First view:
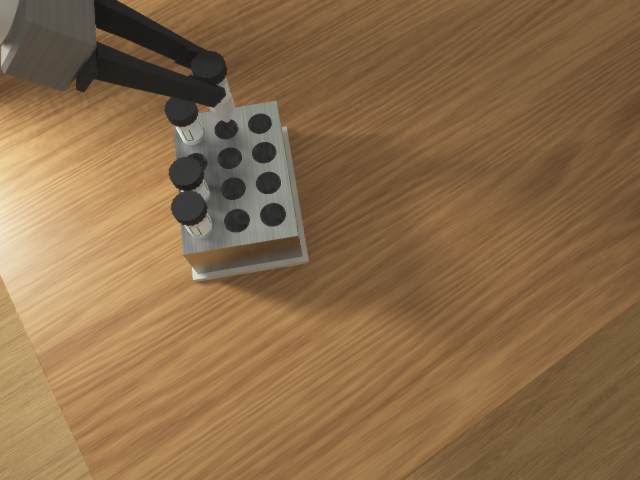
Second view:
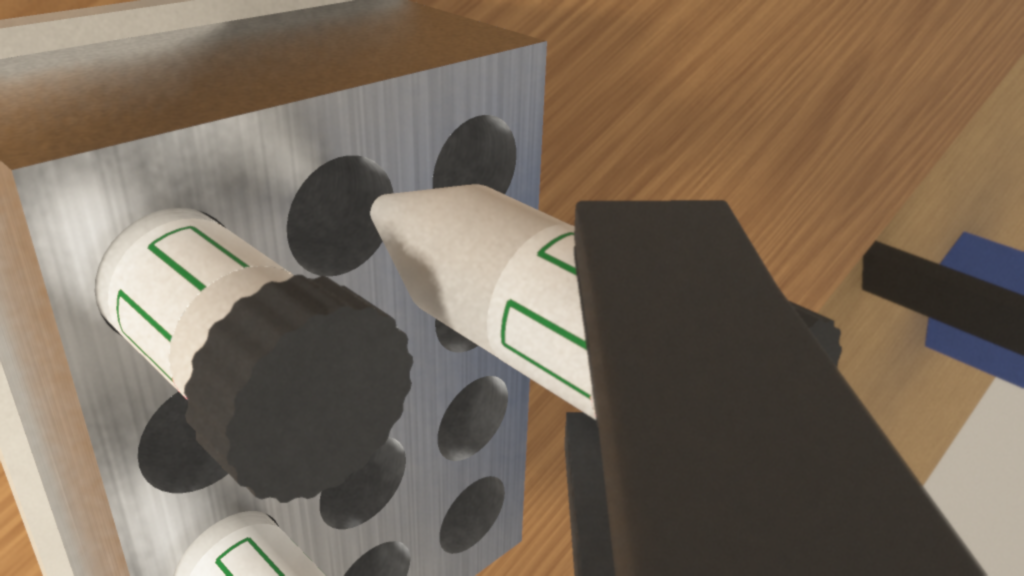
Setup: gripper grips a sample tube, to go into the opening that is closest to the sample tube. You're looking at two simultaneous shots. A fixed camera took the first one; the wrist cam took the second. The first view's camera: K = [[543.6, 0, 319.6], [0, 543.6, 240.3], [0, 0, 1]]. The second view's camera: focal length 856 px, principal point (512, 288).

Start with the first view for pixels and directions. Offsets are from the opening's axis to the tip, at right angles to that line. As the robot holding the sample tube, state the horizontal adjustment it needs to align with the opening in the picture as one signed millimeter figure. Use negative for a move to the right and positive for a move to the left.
+3 mm
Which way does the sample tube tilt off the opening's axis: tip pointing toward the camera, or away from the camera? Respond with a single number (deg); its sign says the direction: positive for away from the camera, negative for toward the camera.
0
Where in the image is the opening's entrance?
(226, 129)
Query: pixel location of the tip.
(226, 119)
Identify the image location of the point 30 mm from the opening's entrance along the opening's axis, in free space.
(219, 110)
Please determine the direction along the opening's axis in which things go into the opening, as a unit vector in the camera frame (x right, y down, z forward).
[0.04, 0.37, 0.93]
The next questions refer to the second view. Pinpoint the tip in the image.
(383, 209)
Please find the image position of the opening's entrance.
(343, 217)
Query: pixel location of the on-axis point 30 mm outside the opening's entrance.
(449, 278)
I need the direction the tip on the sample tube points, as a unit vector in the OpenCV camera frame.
[-0.70, -0.39, 0.60]
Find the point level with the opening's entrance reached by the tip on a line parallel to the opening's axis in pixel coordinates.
(354, 193)
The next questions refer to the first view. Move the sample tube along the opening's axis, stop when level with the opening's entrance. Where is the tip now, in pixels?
(228, 125)
